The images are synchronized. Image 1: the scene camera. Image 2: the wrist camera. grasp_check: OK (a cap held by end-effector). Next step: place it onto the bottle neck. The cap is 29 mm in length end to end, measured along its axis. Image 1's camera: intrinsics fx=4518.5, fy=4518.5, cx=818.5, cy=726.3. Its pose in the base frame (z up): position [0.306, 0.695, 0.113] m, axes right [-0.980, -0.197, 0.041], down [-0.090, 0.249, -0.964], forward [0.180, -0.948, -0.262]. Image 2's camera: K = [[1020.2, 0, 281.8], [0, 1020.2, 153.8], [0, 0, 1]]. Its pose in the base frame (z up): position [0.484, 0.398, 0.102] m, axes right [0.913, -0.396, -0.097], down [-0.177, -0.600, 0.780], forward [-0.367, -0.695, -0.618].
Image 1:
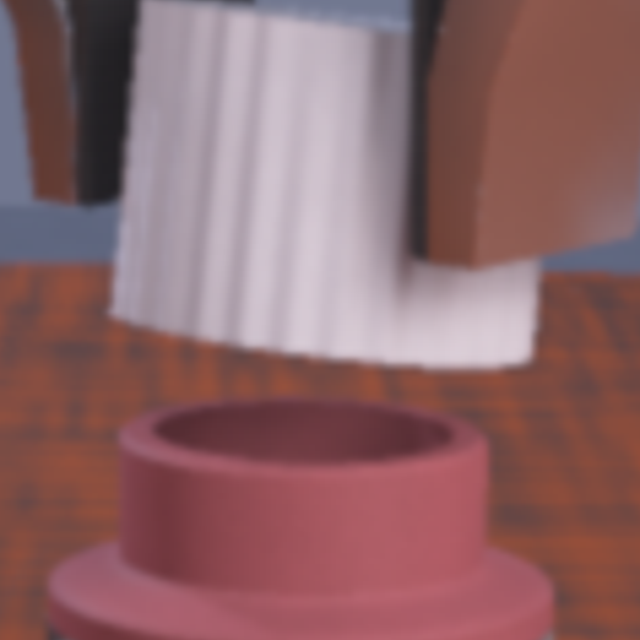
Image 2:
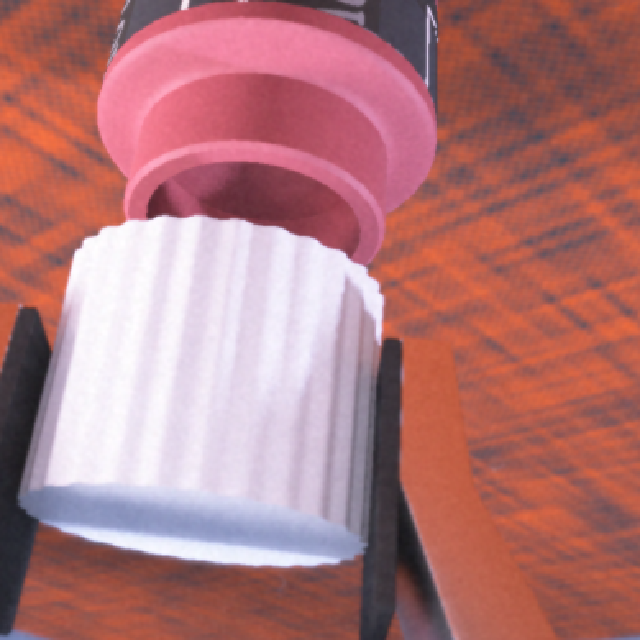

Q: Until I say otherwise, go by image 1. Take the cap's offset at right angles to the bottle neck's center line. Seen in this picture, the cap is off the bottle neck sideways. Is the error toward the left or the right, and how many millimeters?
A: Toward the right, 1.6 mm
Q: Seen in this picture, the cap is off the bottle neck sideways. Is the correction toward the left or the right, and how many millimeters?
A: Toward the left, 1.6 mm
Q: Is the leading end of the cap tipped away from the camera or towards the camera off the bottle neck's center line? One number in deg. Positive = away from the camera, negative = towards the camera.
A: -5
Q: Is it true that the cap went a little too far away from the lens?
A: No
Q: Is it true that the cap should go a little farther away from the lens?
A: Yes
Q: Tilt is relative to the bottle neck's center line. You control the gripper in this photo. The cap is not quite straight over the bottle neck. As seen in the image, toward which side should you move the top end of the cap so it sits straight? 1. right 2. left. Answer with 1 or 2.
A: 2
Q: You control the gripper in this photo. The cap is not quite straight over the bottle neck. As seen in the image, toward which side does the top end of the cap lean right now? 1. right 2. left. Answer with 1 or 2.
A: 1
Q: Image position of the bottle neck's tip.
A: [303, 431]
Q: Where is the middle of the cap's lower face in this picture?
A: [322, 334]
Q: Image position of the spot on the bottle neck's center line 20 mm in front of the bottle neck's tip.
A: [306, 216]
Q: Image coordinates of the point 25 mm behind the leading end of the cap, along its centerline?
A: [350, 61]
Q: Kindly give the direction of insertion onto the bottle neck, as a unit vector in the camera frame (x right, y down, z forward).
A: [-0.04, 0.96, 0.26]
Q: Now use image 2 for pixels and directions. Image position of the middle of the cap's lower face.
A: [228, 289]
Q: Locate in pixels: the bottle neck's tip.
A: [253, 228]
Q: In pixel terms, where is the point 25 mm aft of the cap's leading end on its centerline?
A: [197, 496]
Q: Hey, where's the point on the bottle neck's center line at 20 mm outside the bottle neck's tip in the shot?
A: [233, 369]
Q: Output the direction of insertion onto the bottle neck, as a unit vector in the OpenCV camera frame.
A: [0.10, -0.78, 0.62]
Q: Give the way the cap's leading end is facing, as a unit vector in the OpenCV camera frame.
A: [0.11, -0.85, 0.52]
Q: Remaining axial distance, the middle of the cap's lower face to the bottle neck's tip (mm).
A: 9.3 mm
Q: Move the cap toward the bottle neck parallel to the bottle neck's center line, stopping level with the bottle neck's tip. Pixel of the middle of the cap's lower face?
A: [237, 227]
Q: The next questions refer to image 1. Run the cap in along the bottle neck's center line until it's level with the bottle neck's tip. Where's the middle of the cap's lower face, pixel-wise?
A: [321, 434]
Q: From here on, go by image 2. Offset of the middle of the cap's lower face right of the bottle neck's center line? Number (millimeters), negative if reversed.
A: -2.0
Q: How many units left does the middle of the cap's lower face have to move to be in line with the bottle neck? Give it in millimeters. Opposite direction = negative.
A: -2.0
